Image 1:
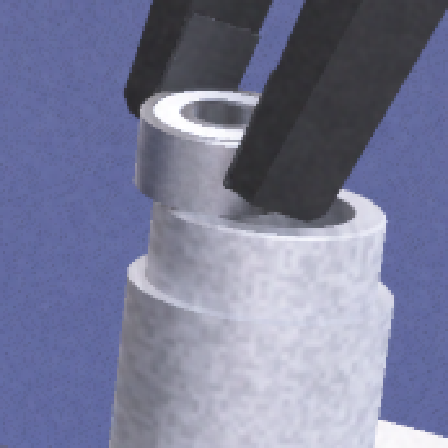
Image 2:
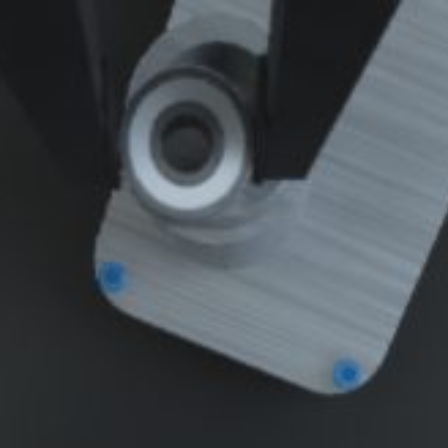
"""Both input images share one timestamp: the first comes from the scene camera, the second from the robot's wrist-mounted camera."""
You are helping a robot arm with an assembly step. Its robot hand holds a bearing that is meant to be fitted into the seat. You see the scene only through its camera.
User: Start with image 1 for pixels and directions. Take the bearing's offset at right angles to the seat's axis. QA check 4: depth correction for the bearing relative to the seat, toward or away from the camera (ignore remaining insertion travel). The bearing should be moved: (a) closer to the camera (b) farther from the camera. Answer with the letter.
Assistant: a
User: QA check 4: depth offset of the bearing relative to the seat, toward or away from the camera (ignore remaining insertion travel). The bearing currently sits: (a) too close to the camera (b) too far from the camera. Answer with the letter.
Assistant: b
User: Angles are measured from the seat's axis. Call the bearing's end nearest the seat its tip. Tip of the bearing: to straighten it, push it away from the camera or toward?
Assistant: Toward
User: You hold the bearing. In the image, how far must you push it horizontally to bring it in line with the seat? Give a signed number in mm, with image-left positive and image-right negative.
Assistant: -6 mm
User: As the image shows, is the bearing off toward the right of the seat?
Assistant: No
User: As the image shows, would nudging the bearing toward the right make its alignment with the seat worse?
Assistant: No
